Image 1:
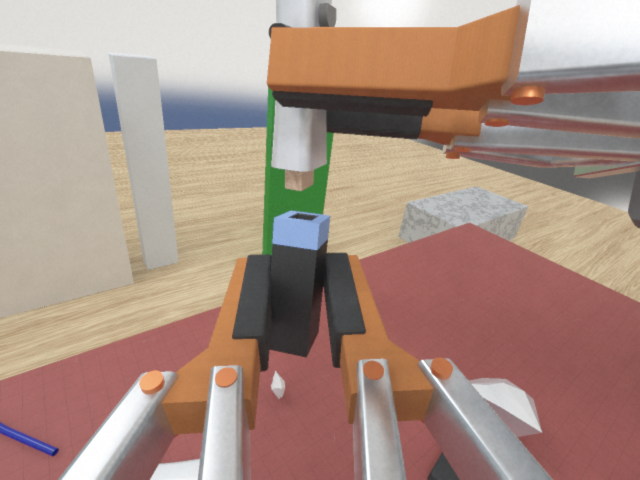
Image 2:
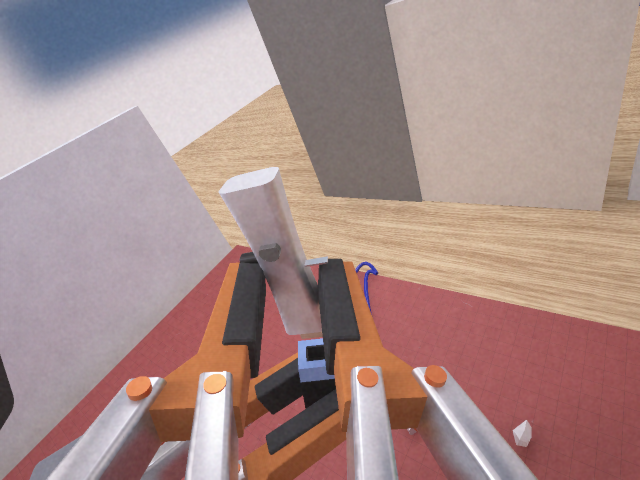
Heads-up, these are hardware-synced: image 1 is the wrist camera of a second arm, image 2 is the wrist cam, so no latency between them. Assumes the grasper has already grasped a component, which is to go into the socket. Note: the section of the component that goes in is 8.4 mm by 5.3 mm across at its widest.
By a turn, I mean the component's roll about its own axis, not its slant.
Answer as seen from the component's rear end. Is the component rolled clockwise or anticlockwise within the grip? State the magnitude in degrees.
Clockwise, 10 degrees

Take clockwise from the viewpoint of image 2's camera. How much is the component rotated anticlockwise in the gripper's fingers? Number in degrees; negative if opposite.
-10
